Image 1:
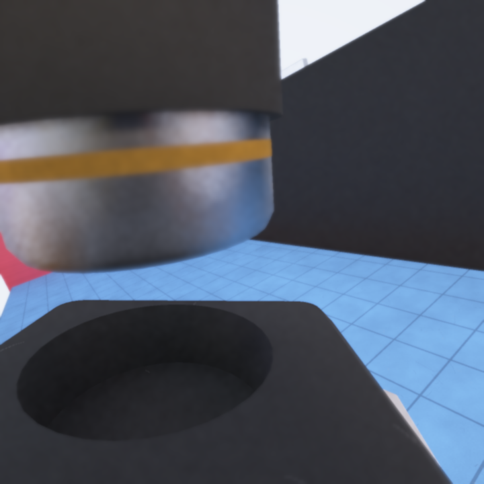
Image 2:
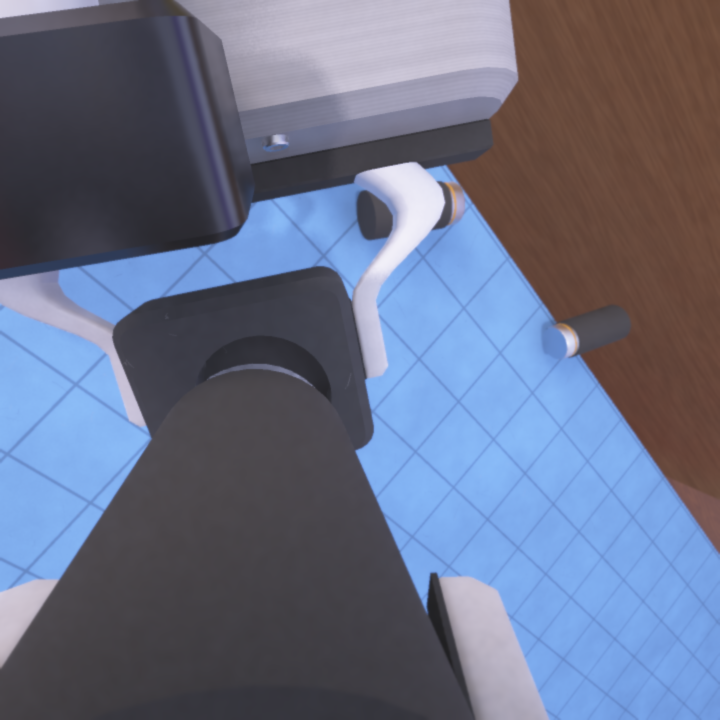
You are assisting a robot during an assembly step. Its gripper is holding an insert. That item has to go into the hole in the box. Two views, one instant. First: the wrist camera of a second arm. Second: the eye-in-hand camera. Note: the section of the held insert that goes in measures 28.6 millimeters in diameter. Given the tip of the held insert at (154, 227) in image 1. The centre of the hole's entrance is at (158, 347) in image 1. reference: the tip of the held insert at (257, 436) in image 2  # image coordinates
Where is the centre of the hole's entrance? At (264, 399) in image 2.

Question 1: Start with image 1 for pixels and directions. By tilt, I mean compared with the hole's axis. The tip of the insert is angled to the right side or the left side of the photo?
It is angled to the right side.
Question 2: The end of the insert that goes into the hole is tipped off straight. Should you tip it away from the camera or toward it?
toward
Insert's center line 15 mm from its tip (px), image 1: (131, 90)
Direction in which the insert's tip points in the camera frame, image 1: [0.08, 0.95, 0.30]
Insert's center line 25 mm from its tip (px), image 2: (252, 505)
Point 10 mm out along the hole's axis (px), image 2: (260, 421)
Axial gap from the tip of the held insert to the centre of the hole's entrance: 16 mm
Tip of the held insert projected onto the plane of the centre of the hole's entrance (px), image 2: (264, 400)
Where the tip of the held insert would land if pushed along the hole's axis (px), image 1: (158, 347)
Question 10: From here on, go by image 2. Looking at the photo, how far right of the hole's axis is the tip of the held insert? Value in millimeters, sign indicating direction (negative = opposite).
0
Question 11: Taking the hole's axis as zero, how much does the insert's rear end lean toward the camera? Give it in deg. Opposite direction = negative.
+9
